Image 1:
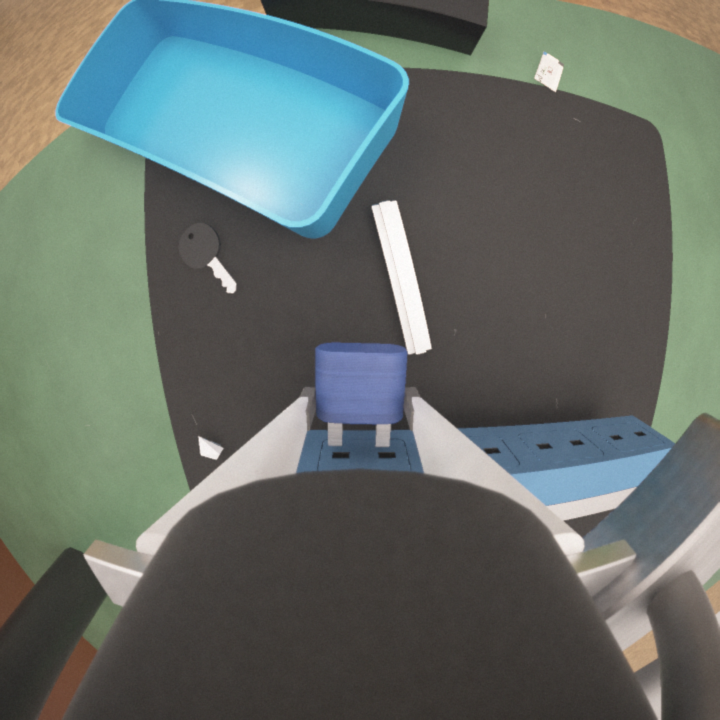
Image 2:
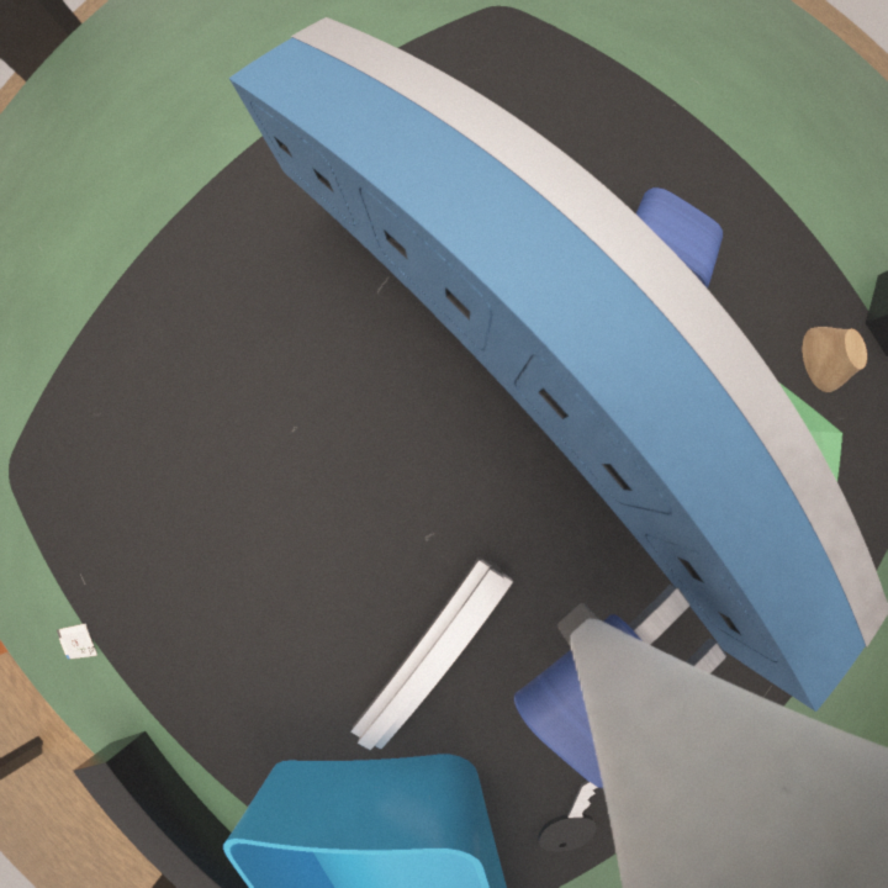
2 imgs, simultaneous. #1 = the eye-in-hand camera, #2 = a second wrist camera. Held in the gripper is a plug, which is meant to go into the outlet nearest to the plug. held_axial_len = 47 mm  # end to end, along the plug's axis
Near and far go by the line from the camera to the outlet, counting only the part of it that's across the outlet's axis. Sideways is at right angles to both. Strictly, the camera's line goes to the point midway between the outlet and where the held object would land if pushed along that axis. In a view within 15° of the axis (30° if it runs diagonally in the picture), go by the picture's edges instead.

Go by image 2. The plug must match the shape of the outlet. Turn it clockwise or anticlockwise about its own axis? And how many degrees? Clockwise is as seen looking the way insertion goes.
0°

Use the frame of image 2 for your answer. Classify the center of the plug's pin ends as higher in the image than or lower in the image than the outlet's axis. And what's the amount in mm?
Lower, 2.2 mm

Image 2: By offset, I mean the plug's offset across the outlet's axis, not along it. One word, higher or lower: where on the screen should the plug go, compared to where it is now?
higher

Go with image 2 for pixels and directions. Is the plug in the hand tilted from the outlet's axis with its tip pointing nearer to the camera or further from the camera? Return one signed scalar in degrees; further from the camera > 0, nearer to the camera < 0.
2

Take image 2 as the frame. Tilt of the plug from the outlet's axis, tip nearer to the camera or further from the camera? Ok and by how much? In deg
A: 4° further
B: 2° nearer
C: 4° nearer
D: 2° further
D

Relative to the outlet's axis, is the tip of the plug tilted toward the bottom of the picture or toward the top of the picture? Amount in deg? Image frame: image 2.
0°

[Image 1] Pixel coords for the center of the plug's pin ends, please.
[358, 444]

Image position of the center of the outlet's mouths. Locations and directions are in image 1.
[363, 455]

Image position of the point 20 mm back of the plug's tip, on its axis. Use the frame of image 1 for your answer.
[359, 406]

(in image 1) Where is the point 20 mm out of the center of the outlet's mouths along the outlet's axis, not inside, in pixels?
[364, 417]

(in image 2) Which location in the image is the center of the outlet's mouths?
[711, 597]

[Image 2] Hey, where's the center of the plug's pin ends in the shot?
[701, 621]

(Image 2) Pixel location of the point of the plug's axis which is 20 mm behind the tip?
[643, 677]

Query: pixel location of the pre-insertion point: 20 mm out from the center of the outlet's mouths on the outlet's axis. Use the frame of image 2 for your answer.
[655, 655]

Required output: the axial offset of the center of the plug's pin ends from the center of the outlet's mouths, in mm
5.9 mm

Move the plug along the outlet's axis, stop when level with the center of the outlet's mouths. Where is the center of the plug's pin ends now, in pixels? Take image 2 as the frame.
[716, 604]

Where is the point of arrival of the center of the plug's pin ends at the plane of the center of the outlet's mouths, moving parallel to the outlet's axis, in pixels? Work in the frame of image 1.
[358, 455]
